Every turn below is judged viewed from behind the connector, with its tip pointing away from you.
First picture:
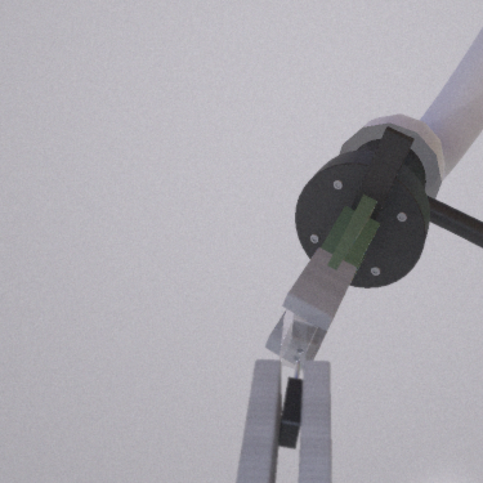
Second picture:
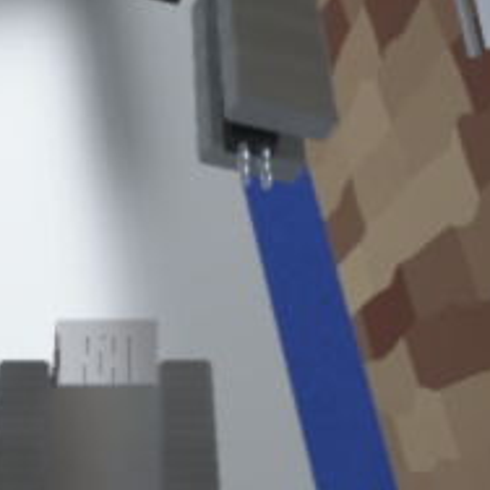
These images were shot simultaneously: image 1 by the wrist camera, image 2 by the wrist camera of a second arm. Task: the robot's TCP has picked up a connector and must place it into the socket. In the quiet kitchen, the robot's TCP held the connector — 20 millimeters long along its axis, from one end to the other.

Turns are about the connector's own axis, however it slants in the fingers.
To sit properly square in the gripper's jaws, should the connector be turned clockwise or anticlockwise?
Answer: anticlockwise
